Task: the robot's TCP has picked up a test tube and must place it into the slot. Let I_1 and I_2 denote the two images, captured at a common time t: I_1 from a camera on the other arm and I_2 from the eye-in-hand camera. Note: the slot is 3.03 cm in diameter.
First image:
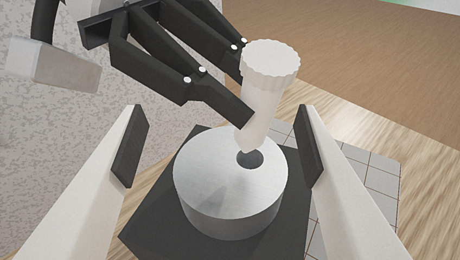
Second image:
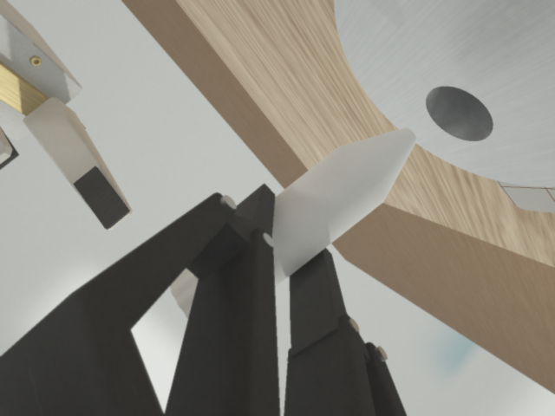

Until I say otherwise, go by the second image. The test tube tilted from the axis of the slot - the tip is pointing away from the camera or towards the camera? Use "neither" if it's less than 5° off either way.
towards

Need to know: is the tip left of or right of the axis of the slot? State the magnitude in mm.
left, 8.8 mm

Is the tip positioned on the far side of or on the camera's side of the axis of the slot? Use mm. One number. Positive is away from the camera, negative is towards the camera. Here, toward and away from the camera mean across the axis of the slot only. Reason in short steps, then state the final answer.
The second image: tip at (410, 134), slot at (457, 114)
The first image: tip at (245, 150), slot at (249, 158)
Let g be the gap along the axis, d the offset away from the second image's camera, and s the offset to the right in the second image
s ≈ -8.8 mm
In the second image it looks 15.6 mm out along the axis: 0.83 g + 0.56 d + 0.02 s = 15.6
In the first image it looks -5.1 mm across the axis (right is positive): 1.0 d - 0.02 s = -5.1
Solving: g = 22.6 mm, d = -5.3 mm
So: -5.3

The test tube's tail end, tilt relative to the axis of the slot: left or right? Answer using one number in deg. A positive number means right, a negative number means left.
-10
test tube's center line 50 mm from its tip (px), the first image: (253, 118)
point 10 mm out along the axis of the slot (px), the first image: (250, 152)
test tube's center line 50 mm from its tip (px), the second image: (312, 212)
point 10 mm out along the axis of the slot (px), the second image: (442, 131)
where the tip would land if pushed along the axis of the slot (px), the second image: (445, 95)
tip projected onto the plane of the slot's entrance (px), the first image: (244, 164)
